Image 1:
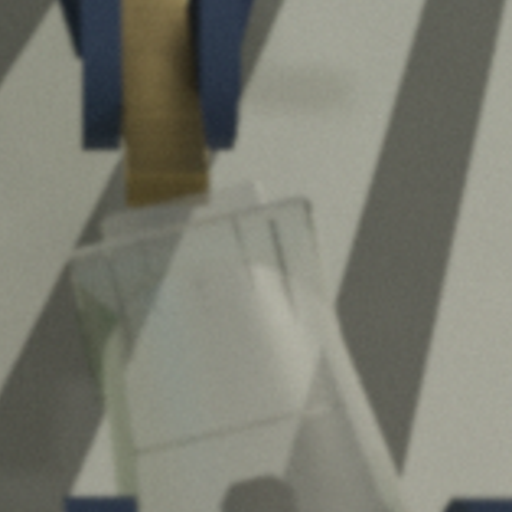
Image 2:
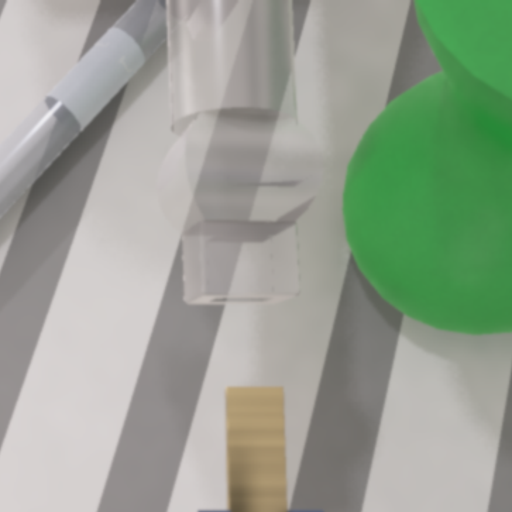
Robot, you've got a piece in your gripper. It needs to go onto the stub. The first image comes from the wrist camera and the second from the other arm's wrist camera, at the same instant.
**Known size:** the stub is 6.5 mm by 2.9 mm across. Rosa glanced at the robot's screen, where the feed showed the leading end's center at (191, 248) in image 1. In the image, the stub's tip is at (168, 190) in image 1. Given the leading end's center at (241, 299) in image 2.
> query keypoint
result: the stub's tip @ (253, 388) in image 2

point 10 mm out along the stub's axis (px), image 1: (174, 254)
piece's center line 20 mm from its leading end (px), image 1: (220, 359)
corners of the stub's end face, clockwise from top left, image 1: (126, 174), (210, 173), (209, 207), (126, 207)
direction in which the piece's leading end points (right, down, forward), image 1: [-0.01, -0.28, 0.96]
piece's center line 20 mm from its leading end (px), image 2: (234, 132)
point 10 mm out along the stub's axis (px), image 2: (251, 305)
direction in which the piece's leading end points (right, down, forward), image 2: [0.03, 1.00, -0.08]
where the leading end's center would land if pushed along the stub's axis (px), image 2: (243, 387)
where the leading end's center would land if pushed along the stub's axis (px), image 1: (184, 182)
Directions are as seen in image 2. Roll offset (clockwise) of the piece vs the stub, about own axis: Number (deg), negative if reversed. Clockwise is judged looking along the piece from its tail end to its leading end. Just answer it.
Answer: -14
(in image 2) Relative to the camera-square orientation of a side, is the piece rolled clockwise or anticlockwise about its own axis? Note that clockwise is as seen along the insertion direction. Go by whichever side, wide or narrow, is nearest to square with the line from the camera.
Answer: anticlockwise
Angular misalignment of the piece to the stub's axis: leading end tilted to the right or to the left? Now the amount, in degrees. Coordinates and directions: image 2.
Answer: right, 1°
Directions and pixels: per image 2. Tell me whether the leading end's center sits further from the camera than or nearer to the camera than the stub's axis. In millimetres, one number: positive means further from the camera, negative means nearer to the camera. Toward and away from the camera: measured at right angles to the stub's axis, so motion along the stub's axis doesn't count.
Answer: -1
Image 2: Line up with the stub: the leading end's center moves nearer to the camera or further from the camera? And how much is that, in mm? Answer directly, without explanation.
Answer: further, 1 mm
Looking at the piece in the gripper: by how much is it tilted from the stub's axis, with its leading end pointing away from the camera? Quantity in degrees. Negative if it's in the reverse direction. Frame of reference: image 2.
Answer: +9
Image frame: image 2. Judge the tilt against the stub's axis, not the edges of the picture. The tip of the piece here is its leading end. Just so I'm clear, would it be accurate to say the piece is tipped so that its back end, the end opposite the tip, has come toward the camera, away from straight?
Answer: Yes
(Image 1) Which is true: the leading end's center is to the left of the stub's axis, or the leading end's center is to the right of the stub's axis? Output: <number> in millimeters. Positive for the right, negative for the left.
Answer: +1
